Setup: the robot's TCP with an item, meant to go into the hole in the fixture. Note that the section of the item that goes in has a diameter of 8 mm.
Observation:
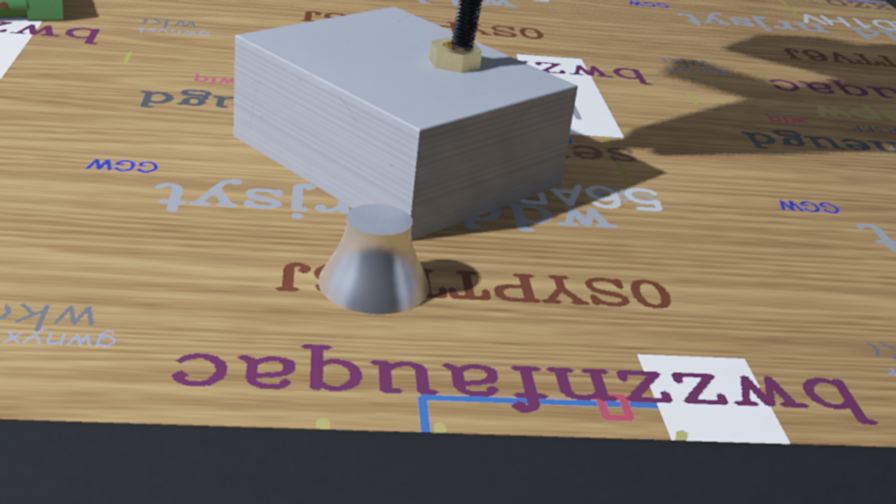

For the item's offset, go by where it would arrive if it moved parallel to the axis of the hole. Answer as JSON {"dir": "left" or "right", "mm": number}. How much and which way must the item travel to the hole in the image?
{"dir": "left", "mm": 1.8}

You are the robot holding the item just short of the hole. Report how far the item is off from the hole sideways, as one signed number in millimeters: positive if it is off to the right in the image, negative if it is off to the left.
+1.8 mm

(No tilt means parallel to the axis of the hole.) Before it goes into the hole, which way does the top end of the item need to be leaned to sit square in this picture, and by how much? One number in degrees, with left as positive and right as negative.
4°

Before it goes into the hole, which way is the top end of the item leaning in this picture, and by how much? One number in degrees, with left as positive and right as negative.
-4°
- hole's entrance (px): x=456, y=45
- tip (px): x=461, y=46
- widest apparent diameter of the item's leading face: 23 px
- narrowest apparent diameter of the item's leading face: 6 px
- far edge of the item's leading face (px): x=462, y=43
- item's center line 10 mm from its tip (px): x=467, y=16
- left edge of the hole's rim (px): x=442, y=44
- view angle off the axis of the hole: 71°
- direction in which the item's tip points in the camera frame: [-0.18, 0.89, 0.42]

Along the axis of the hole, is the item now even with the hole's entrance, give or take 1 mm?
yes
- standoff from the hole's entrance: 0.5 mm
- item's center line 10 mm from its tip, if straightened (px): x=465, y=16
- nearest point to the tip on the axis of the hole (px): x=456, y=44
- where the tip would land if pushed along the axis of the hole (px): x=461, y=47
